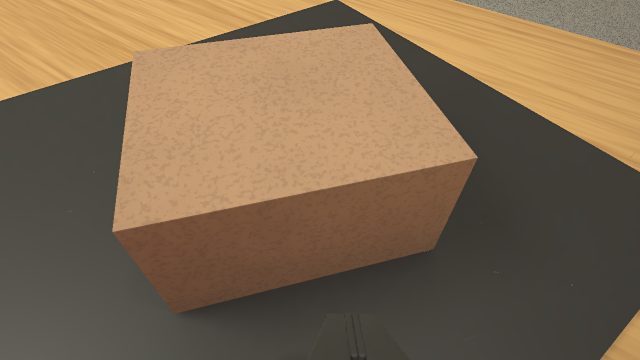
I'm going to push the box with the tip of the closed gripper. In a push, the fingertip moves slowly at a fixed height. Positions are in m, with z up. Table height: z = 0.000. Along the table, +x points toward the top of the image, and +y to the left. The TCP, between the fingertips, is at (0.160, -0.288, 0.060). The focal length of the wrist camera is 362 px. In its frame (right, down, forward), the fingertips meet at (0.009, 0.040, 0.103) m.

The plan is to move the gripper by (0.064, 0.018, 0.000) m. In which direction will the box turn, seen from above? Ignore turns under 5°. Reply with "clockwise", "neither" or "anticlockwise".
neither
